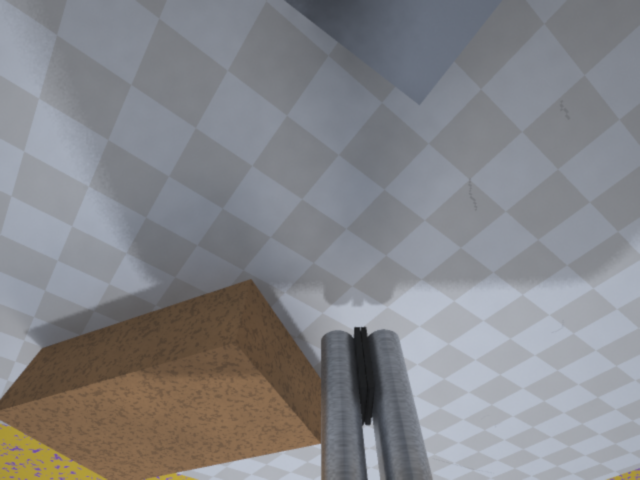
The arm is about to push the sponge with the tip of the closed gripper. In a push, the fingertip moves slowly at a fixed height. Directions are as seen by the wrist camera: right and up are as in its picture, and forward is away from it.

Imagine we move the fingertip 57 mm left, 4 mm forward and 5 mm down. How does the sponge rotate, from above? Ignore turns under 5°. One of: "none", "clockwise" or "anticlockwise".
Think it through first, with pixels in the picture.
The push goes from (359, 345) to (186, 358).
In the picture, it goes mostly left.
The center of mass is at (176, 394). Projected to the push's height, it's at (170, 407).
The push's line passes above the center of mass.
Pushing left, above the center of mass, turns it counterclockwise.
Answer: anticlockwise
